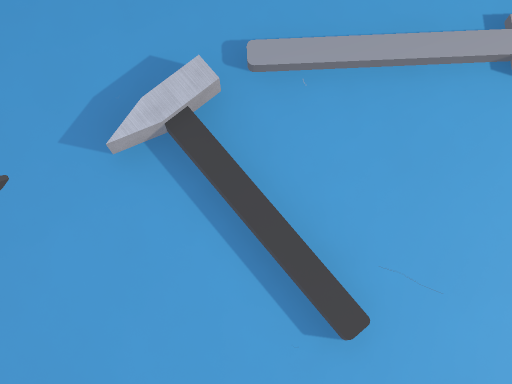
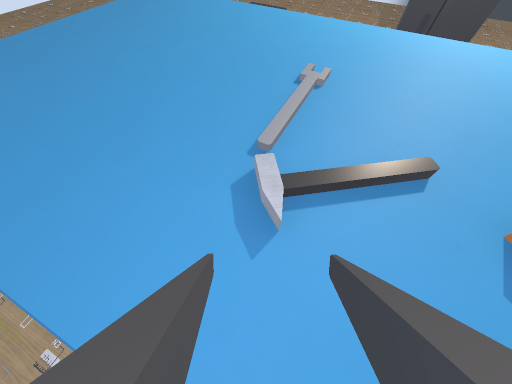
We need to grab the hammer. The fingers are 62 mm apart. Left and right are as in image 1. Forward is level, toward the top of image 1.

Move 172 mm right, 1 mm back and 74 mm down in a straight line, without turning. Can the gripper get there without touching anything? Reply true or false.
false
